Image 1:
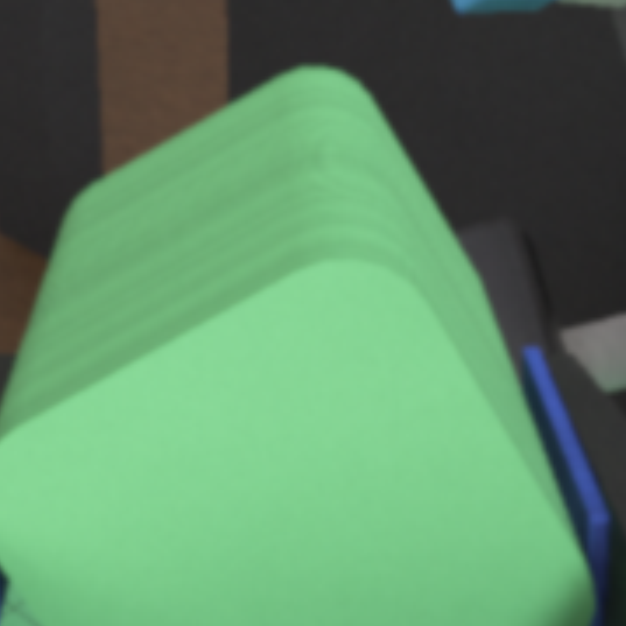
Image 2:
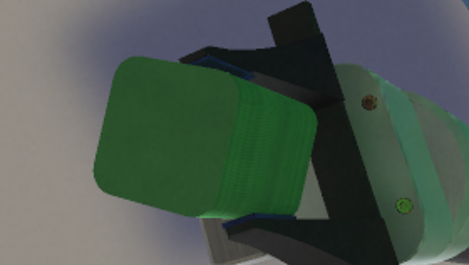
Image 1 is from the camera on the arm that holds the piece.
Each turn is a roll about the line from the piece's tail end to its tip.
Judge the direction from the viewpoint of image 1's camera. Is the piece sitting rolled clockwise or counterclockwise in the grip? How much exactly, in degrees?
31° counterclockwise
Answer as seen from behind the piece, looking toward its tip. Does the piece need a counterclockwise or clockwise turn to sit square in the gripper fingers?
clockwise
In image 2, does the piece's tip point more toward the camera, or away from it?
toward
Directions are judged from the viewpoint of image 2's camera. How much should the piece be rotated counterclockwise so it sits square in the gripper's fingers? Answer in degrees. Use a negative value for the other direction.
31
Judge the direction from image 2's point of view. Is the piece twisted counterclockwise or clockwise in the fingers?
clockwise
